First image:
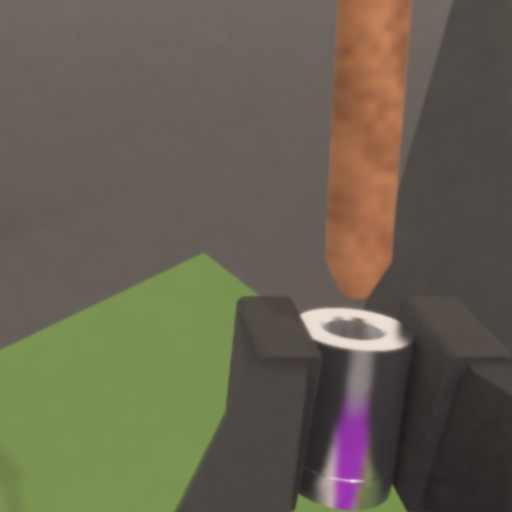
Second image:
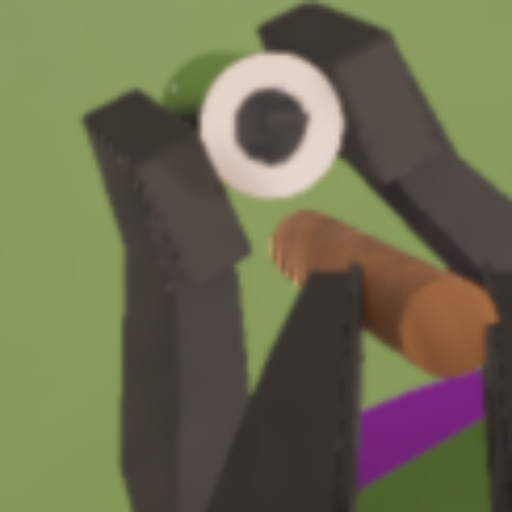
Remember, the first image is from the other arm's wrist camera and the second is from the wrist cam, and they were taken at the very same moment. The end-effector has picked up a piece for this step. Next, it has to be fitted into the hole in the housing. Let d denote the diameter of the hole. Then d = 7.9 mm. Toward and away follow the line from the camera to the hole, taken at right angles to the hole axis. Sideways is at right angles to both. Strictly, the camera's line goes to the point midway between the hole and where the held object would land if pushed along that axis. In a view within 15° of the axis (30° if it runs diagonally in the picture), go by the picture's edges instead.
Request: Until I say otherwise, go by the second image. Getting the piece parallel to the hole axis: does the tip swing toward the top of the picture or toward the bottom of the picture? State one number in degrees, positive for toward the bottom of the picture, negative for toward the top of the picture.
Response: 1.0

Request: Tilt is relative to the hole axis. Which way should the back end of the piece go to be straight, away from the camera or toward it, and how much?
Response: Away from the camera, 2.6 degrees.

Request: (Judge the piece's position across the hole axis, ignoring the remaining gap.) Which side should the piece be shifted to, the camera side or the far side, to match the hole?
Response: The camera side, 4.3 mm.

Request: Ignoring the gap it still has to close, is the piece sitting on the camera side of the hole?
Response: No

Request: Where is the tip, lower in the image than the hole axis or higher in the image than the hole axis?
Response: Lower

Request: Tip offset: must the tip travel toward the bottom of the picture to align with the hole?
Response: No
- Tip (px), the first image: (355, 295)
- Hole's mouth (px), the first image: (353, 327)
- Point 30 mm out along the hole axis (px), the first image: (380, 103)
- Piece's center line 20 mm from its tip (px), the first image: (366, 123)
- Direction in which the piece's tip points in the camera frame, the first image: [0.04, 0.96, 0.27]
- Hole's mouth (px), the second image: (271, 125)
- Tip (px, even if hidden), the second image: (297, 240)
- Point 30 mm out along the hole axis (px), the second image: (354, 144)
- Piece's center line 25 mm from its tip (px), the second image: (358, 275)
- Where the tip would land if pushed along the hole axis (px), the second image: (277, 231)
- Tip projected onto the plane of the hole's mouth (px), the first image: (347, 359)

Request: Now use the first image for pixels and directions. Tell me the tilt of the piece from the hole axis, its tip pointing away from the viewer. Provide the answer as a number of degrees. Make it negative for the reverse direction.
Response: -0.1
